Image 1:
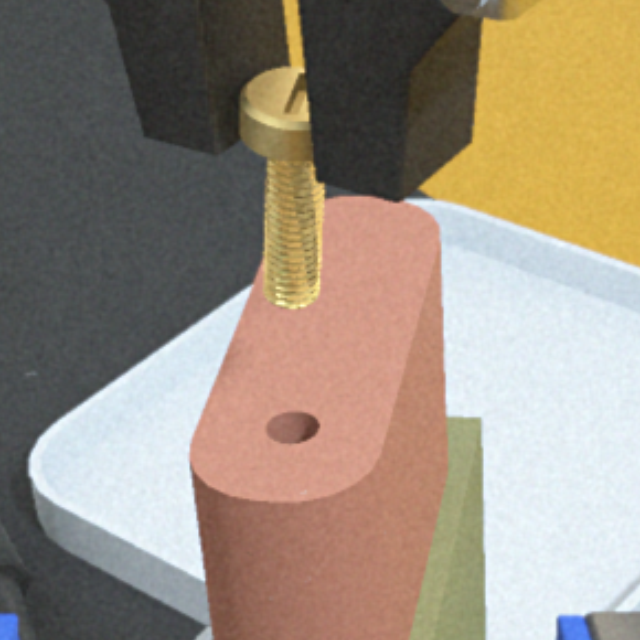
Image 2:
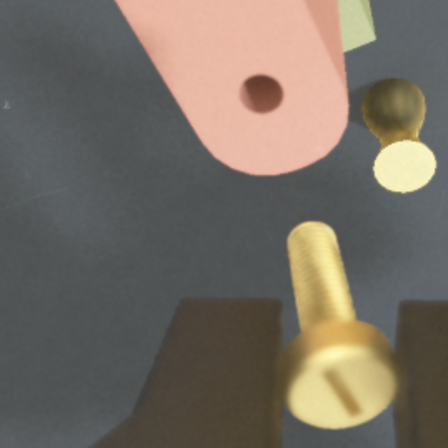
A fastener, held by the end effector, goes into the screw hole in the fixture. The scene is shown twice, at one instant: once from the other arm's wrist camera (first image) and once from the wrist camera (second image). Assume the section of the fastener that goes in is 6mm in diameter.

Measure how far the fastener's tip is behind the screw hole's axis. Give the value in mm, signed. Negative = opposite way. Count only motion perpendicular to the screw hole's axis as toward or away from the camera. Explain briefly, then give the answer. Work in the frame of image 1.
Image 1: leading end at (291, 293), screw hole at (292, 427)
Image 2: leading end at (311, 240), screw hole at (261, 94)
Let g be the gap along the axis, d the offset away from image 1's camera, and s the offset to the right in image 1
s ≈ 1.2 mm
In image 1 it looks 14.0 mm out along the axis: 0.8 g + 0.6 d = 14.0
In image 2 it looks 16.9 mm out along the axis: 0.48 g - 0.63 d - 0.61 s = 16.9
Solving: g = 24.5 mm, d = -9.3 mm
Final answer: -9.3
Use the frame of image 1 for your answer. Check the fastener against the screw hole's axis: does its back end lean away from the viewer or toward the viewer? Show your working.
If it were straight, the fastener would be seen about 57° from end-on
It's seen about 53° from end-on
Its back end leans 57 - 53 = 4° toward the viewer, so its leading end points away from the viewer
Final answer: Toward
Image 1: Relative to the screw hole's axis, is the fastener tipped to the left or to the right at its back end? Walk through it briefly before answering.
Leading end at (291, 293)
20 mm back along its center line: (297, 129)
If it were straight, that would be at (276, 124)
The difference has a component of 20.3 px to the right
At about 10.14 px/mm, that's 20.3 / 10.14 = 2.0 mm
Its back end leans asin(2.0 / 20) = 6° that way, so its leading end points to the left
Final answer: Right
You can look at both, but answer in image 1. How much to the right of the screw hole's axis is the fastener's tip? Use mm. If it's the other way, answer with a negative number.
1.2
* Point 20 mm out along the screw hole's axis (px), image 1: (279, 282)
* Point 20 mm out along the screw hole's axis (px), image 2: (255, 174)
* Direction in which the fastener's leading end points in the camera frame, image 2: [-0.14, -0.59, 0.80]
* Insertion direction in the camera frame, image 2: [-0.03, -0.60, 0.80]
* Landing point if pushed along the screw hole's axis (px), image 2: (309, 134)
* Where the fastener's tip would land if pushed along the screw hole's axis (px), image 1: (307, 476)
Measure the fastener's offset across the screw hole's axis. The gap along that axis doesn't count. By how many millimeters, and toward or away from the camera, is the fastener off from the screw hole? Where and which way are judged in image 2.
6.2 mm away from the camera.
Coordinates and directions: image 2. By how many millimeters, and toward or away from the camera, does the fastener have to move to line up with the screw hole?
6.2 mm toward the camera.
